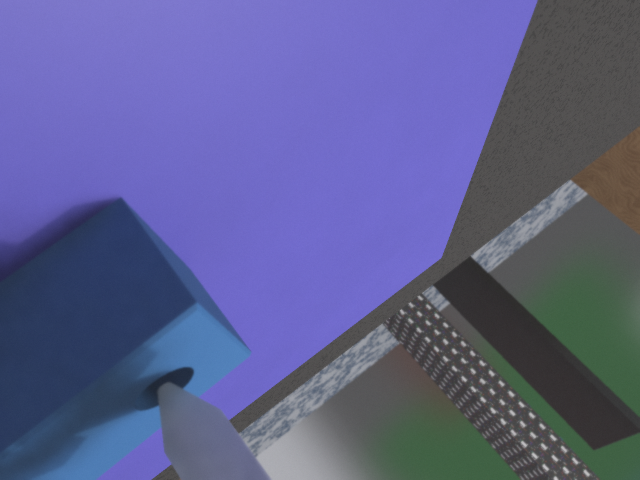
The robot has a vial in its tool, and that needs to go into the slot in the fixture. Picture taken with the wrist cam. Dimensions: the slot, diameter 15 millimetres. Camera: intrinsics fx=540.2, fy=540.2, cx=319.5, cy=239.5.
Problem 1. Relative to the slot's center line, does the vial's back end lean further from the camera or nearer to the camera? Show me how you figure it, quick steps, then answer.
If it were straight, the vial would be seen about 69° from end-on
It's seen about 63° from end-on
Its back end leans 69 - 63 = 6° nearer to the camera, so its tip points further from the camera
So: nearer

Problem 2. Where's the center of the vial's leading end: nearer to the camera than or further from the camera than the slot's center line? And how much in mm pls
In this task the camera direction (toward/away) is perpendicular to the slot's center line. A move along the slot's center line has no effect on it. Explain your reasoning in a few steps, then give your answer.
Tip at (164, 388), slot at (165, 388)
Gap along the axis ≈ 0.3 mm
Pushed straight in, it lands at (164, 386)
Its miss has a component of 2.3 px nearer to the camera
Scale that way ≈ 1.6 px/mm
Offset = 2.3 / 1.6 = 1.4 mm
So: nearer, 1.4 mm
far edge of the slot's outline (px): (171, 398)
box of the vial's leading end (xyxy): [157, 382, 171, 393]
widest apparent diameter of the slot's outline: 70 px
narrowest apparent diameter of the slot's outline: 24 px
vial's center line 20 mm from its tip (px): (212, 459)
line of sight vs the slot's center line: 69 degrees
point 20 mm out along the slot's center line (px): (211, 463)
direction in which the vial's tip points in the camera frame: [-0.63, -0.61, 0.48]
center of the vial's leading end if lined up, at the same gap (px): (165, 390)
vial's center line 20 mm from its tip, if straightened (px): (212, 462)
